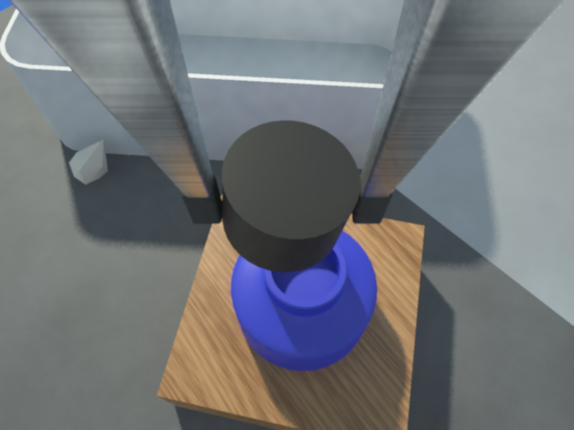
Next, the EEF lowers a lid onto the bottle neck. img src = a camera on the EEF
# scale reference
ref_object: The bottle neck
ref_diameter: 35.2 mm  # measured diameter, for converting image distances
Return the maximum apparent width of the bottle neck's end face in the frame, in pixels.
81

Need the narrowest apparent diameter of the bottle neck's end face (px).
75

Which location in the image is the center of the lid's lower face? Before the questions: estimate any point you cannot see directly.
(282, 216)

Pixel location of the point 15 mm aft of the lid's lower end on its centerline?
(287, 193)

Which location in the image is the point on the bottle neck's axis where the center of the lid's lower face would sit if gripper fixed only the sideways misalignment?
(310, 216)

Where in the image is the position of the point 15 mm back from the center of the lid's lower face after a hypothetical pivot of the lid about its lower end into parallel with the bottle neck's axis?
(281, 193)

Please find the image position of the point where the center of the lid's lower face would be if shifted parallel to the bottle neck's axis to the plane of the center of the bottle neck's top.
(283, 267)

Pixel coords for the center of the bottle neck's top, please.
(305, 267)

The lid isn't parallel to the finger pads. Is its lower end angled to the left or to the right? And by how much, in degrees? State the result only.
7° left

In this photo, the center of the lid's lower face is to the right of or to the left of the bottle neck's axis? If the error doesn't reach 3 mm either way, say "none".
left

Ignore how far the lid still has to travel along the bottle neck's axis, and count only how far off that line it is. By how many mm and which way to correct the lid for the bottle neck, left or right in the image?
9 mm right

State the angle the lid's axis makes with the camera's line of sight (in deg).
28

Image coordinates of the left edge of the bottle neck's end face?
(264, 265)

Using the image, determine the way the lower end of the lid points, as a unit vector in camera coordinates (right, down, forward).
[-0.12, 0.46, 0.88]

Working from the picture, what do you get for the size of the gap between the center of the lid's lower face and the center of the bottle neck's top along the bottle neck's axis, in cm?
4.5

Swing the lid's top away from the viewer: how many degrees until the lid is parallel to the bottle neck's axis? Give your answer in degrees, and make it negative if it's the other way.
0
